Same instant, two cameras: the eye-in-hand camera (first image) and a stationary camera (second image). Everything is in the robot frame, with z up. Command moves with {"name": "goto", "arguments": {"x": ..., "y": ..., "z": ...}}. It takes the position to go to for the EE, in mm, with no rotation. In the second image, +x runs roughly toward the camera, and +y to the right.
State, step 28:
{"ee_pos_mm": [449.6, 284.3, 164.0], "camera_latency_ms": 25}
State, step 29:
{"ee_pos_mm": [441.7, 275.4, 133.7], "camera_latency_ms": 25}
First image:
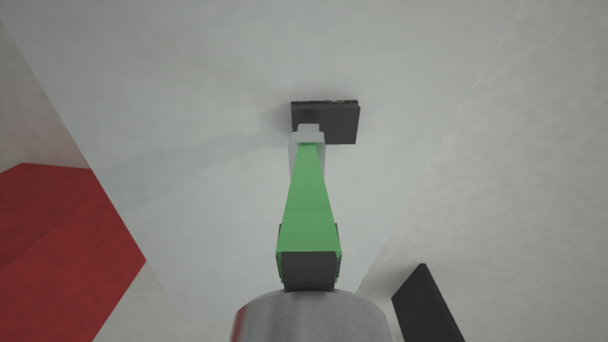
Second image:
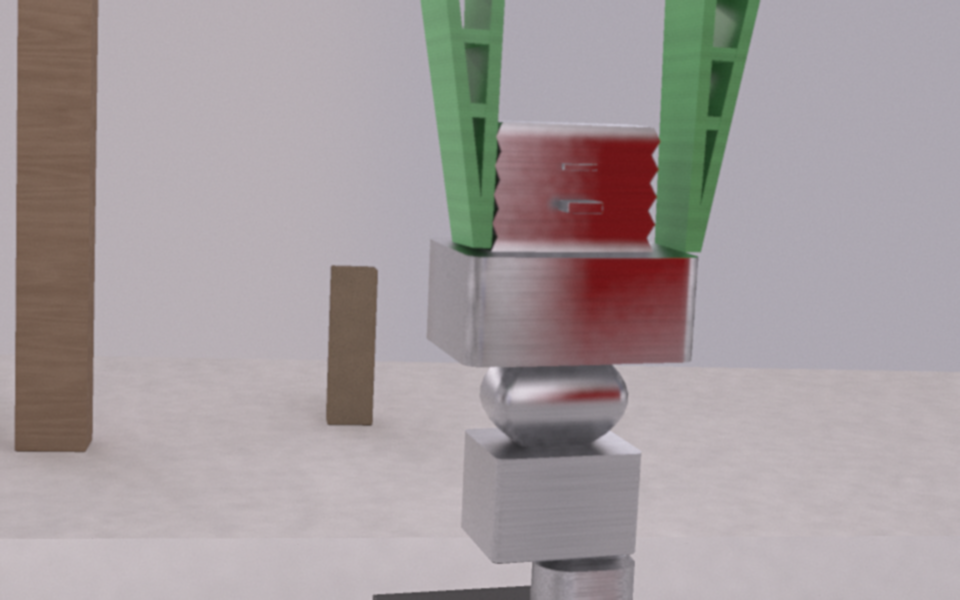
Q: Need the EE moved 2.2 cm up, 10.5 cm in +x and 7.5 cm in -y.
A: {"name": "goto", "arguments": {"x": 546.7, "y": 200.4, "z": 155.7}}

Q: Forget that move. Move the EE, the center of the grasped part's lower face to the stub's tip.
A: {"name": "goto", "arguments": {"x": 441.3, "y": 284.2, "z": 131.4}}

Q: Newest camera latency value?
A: 25 ms

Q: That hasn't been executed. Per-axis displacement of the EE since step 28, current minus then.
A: [-7.9, -8.9, -30.3]
